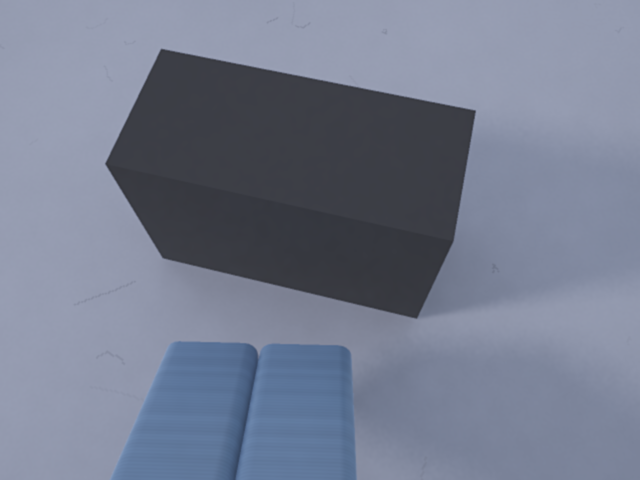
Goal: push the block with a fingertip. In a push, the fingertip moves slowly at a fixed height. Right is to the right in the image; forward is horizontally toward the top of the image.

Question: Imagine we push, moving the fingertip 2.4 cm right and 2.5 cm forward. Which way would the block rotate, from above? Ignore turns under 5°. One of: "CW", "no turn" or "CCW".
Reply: CCW
